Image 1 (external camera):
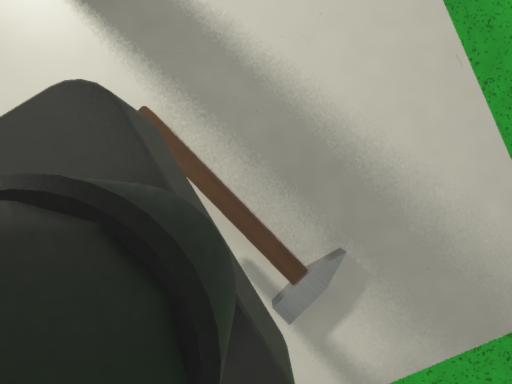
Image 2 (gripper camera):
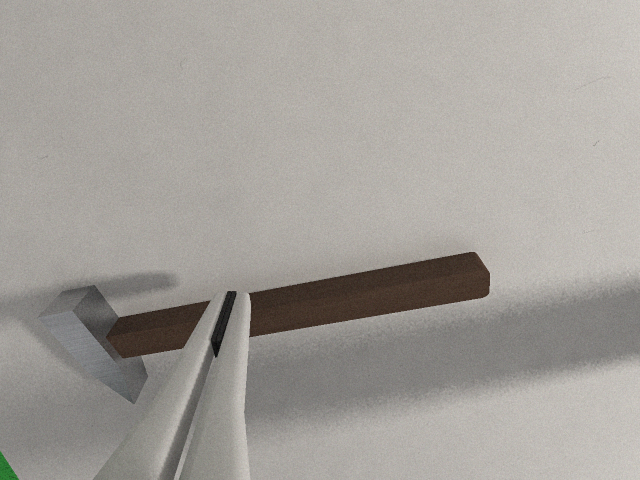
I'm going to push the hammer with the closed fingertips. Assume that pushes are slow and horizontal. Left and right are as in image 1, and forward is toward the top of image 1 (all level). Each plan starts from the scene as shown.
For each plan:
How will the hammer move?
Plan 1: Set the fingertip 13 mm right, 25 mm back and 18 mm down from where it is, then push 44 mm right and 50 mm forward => It slides, and turns clockwise by about 35° (seen from above).
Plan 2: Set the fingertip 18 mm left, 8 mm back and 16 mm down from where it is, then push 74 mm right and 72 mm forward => It slides, and turns clockwise by about 35° (seen from above).
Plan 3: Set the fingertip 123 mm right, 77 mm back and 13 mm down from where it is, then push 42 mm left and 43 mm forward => It slides, and turns counterclockwise by about 10° (seen from above).
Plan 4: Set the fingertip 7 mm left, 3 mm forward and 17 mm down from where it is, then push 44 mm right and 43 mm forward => It slides, and turns clockwise by about 25° (seen from above).
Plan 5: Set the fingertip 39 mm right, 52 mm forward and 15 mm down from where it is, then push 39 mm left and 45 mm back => It slides, and turns counterclockwise by about 25° (seen from above).
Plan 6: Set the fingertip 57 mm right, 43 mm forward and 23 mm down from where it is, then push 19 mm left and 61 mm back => It slides, and turns counterclockwise by about 30° (seen from above).
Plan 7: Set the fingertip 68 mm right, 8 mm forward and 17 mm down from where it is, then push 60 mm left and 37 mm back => It slides, and turns counterclockwise by about 45° (seen from above).
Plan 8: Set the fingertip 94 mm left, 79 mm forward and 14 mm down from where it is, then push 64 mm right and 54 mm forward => It slides, and turns clockwise by about 15° (seen from above).
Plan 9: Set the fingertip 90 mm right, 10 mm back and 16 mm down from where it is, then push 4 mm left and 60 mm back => It slides, and turns clockwise by about 25° (seen from above).
